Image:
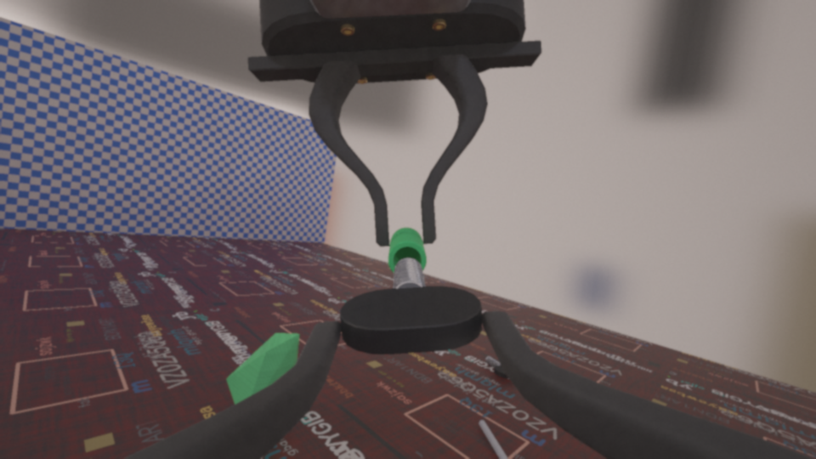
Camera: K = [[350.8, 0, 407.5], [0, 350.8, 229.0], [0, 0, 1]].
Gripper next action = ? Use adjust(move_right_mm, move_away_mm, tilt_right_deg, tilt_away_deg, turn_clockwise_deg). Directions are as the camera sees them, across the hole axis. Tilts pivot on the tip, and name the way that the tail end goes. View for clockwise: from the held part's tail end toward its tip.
adjust(-0.1, -0.1, 0, 0, 0)
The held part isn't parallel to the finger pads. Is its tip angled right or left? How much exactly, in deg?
Left, 0.1°
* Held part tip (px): (408, 271)
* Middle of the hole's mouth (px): (407, 260)
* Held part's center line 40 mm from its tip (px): (411, 323)
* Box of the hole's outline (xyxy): [393, 246, 421, 274]
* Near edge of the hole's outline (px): (406, 246)
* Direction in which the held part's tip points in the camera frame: [-0.02, -0.19, 0.98]
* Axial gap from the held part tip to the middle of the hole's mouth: 12.9 mm
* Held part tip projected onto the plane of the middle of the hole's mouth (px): (407, 260)
